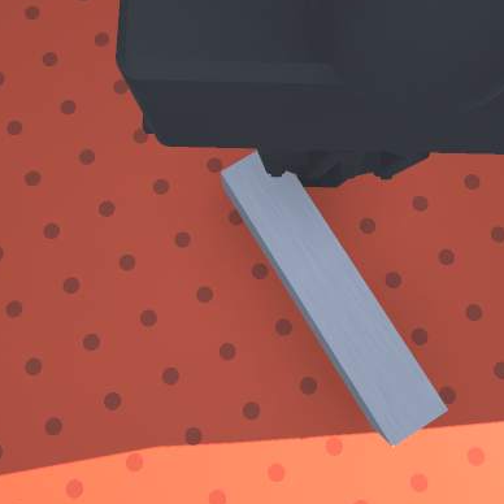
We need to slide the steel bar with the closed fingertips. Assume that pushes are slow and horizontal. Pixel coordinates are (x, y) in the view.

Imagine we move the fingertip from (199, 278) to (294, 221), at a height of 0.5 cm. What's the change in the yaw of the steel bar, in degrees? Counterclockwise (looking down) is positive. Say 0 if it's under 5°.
-27
